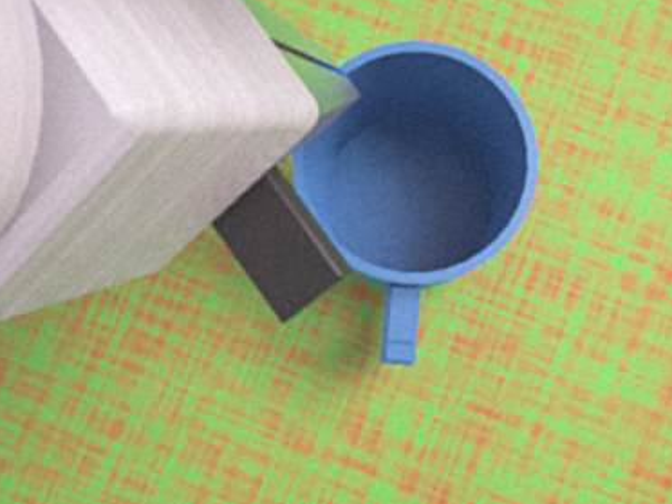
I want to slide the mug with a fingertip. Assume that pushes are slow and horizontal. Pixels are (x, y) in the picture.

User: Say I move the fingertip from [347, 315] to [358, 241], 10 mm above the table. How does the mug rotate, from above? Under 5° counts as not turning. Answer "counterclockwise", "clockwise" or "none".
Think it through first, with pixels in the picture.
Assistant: In the picture, it goes mostly up.
The center of mass is at [409, 201]. Projected to the push's height, it's at [408, 210].
The push's line passes left of the center of mass.
Pushing up, left of the center of mass, turns it clockwise.
Answer: clockwise
